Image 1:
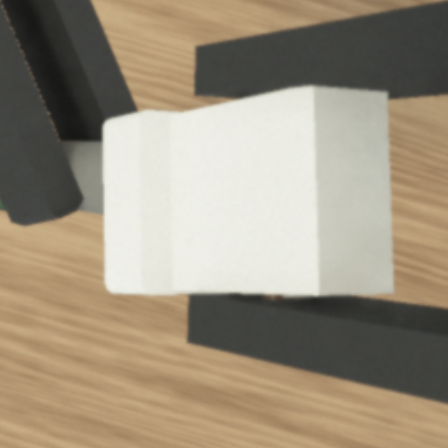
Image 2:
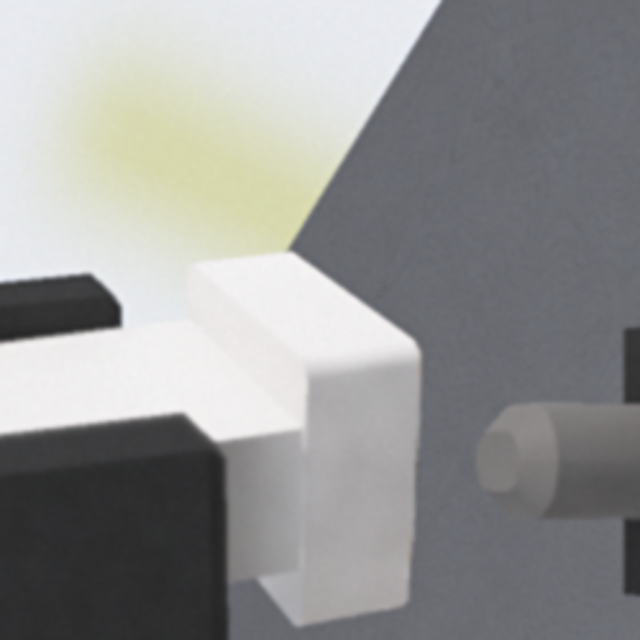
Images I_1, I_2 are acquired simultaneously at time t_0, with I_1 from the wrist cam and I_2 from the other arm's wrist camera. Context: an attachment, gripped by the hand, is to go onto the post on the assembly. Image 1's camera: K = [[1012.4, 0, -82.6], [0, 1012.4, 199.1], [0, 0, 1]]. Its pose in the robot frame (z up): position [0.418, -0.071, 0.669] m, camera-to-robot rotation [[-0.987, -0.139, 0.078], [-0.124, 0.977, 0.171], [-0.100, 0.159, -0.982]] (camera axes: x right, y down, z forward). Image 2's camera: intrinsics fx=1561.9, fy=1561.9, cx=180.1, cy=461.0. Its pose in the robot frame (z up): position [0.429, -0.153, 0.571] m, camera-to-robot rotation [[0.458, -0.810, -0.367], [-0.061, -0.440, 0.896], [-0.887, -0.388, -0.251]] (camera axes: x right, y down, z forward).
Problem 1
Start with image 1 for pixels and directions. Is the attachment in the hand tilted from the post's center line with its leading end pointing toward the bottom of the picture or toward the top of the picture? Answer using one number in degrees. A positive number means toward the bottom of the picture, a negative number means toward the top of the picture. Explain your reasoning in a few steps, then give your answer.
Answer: Leading end at (165, 206)
30 mm back along its center line: (337, 191)
If it were straight, that would be at (313, 227)
The difference has a component of 39.1 px toward the top of the picture
At about 9.4 px/mm, that's 39.1 / 9.4 = 4.2 mm
Its rear end leans asin(4.2 / 30) = 8° that way, so its leading end points toward the bottom of the picture
Answer: 8
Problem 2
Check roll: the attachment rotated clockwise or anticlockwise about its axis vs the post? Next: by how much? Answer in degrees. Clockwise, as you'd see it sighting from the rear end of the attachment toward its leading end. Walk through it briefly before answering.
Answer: Across its leading end, its midline runs from (163, 122) to (166, 292)
Matched to the post, that would run from (135, 127) to (194, 284)
So it's rolled about 24° clockwise
Answer: 24° clockwise
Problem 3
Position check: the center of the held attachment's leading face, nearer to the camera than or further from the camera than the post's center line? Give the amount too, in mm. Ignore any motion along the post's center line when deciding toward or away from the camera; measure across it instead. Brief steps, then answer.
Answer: Image 1: leading end at (165, 206), post at (139, 182)
Image 2: leading end at (346, 420), post at (497, 461)
Let g be the gap along the axis, d the offset away from image 1's camera, and s the offset downward in image 1
s ≈ 2.9 mm
In image 1 it looks 3.8 mm out along the axis: 0.49 g + 0.87 d - 0.02 s = 3.8
In image 2 it looks 10.7 mm out along the axis: 0.91 g + 0.19 d + 0.36 s = 10.7
Solving: g = 11.0 mm, d = -1.7 mm
Answer: 1.7 mm nearer
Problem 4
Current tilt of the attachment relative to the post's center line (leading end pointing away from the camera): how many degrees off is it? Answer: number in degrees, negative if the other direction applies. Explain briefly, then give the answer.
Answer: Leading end at (165, 206)
30 mm back along its center line: (337, 191)
If it were straight, that would be at (313, 227)
The difference has a component of 21.7 px further from the camera
At about 7.87 px/mm, that's 21.7 / 7.87 = 2.8 mm
Its rear end leans asin(2.8 / 30) = 5° that way, so its leading end points nearer to the camera
Answer: -5
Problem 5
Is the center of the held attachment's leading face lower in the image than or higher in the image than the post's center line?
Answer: lower
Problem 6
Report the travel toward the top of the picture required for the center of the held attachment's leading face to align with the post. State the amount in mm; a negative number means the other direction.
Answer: 2.9
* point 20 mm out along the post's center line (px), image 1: (218, 190)
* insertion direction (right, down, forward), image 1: [-0.29, -0.07, 0.96]
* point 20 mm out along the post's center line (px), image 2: (231, 461)
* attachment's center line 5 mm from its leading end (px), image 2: (283, 430)
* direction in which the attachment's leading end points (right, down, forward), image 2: [0.95, -0.15, 0.29]
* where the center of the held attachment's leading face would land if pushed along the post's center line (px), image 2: (487, 421)
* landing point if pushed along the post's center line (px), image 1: (125, 201)
